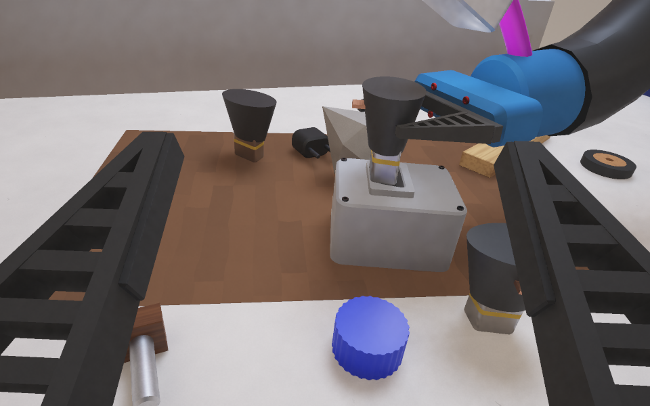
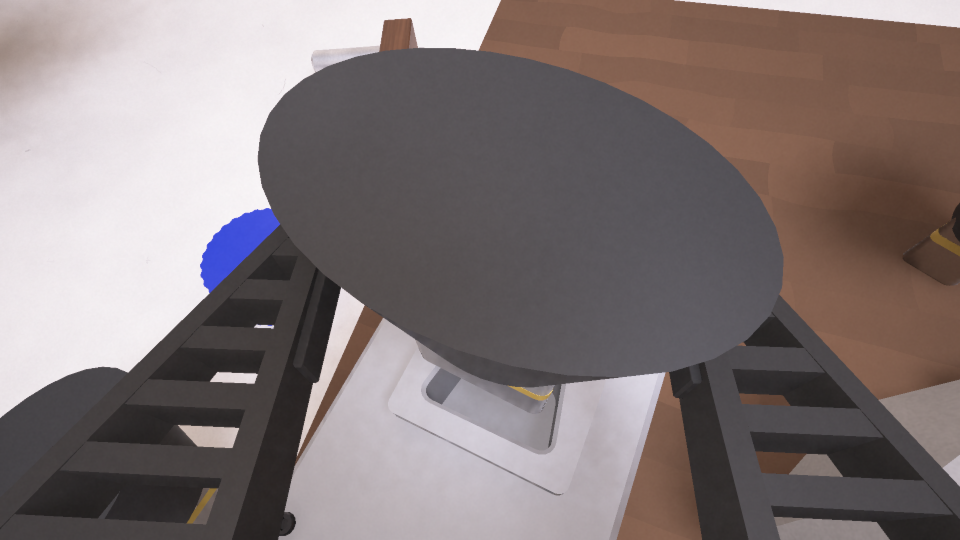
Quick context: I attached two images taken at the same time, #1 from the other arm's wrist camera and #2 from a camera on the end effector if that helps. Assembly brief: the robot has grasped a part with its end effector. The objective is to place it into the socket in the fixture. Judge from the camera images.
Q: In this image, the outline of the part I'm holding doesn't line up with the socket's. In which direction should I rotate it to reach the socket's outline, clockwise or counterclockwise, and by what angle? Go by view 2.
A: Counterclockwise, 1.9°.
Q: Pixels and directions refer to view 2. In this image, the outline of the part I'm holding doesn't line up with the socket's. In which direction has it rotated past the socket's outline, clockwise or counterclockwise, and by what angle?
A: Clockwise, 1.9°.
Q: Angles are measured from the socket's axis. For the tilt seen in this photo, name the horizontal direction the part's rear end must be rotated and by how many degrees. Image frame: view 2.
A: Left, 3.5°
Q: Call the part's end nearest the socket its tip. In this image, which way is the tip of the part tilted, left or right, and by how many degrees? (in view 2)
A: Left, 3.5 degrees
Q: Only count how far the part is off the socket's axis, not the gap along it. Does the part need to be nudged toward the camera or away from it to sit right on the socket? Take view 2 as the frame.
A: Toward it
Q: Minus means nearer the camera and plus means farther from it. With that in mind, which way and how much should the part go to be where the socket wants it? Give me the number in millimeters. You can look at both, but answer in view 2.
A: -6.8 mm
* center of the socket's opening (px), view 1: (389, 175)
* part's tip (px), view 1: (382, 175)
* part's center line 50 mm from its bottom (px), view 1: (391, 102)
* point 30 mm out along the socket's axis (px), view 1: (397, 134)
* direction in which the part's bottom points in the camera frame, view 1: [-0.05, 0.87, 0.49]
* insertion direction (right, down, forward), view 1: [-0.07, 0.84, 0.54]
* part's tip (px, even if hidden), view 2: (494, 353)
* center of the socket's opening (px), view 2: (498, 385)
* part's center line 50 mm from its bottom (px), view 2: (497, 225)
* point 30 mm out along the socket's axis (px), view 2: (490, 337)
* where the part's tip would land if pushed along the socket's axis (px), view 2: (494, 355)
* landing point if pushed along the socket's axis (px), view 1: (381, 177)
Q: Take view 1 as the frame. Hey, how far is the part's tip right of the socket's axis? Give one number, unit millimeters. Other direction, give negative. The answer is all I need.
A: -5.0
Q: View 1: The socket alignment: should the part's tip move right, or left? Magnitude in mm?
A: right, 5.0 mm
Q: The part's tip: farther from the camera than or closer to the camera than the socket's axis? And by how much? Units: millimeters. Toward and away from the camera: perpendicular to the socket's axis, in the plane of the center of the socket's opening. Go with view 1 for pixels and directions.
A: closer, 4.6 mm
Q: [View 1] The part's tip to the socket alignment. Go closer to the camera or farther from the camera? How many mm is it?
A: farther, 4.6 mm
